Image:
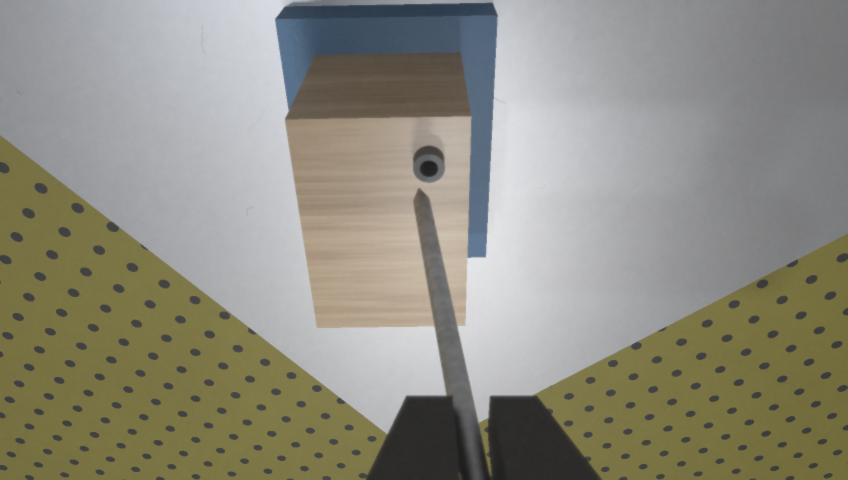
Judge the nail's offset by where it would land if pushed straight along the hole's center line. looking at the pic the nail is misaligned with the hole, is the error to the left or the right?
to the left
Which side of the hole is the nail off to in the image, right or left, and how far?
Left, 2.0 mm
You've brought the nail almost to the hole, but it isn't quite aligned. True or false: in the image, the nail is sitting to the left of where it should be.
True
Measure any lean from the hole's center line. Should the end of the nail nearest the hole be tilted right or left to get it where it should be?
right
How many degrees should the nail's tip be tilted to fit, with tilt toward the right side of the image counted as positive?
5.8°
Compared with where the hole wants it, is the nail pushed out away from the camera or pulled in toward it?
Pushed out
